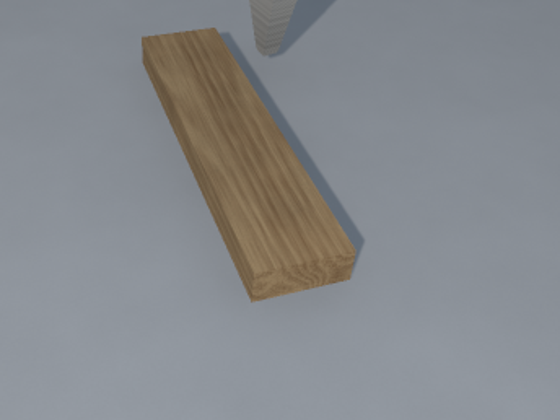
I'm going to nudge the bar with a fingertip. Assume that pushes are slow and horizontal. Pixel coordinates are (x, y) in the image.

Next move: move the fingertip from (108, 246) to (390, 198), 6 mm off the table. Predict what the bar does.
It slides, and turns counterclockwise by about 40° (seen from above).
